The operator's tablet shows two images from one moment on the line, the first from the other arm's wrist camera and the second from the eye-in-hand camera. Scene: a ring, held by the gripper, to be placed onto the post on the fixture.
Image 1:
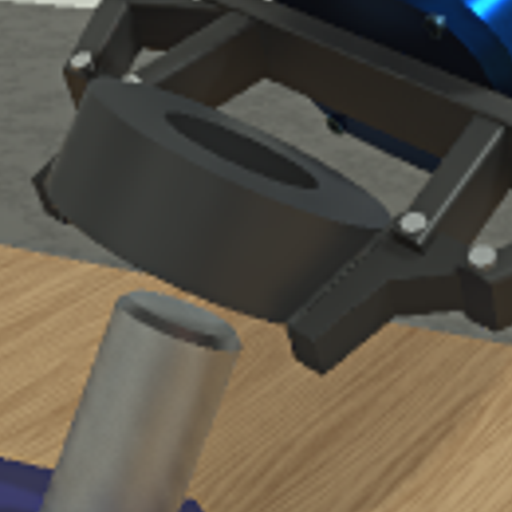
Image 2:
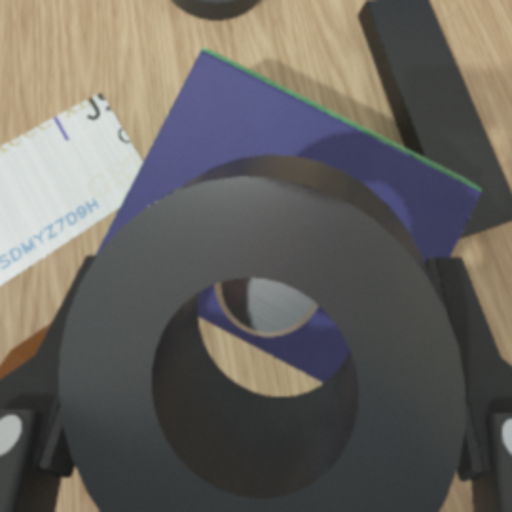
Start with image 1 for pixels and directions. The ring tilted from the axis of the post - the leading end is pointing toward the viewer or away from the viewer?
Away
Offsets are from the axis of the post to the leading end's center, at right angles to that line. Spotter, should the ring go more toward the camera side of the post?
Yes
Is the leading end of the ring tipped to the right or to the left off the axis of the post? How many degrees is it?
3.6° left
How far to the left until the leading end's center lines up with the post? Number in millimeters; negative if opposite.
-2
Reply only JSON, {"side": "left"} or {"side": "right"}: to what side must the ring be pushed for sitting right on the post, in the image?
{"side": "right"}
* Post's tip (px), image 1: (183, 313)
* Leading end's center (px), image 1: (196, 248)
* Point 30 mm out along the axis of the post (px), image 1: (241, 163)
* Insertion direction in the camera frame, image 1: [-0.37, 0.92, 0.10]
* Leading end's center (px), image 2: (275, 312)
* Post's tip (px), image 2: (268, 283)
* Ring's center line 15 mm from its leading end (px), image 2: (260, 362)
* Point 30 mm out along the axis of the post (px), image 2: (250, 377)
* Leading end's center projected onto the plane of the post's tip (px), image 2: (279, 283)
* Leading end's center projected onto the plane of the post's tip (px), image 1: (173, 307)
